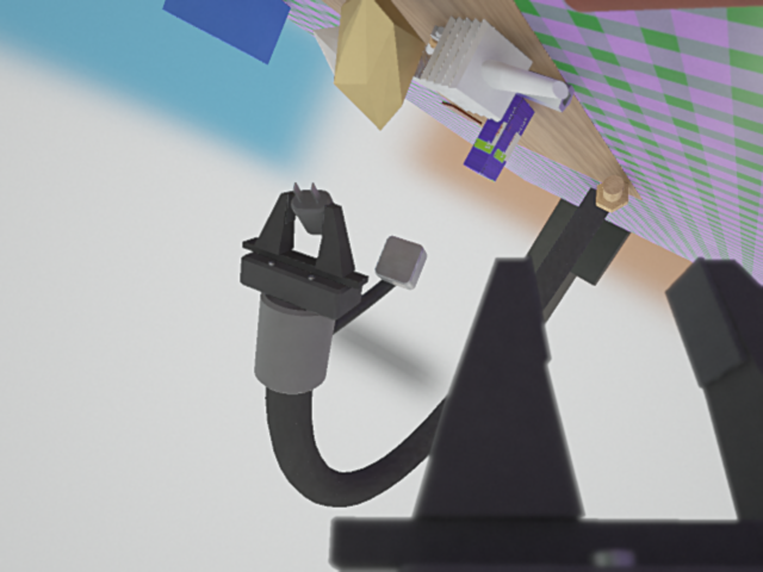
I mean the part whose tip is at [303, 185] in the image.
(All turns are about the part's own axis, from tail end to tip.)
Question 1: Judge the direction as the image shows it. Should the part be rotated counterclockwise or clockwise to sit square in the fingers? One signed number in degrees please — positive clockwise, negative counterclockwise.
16
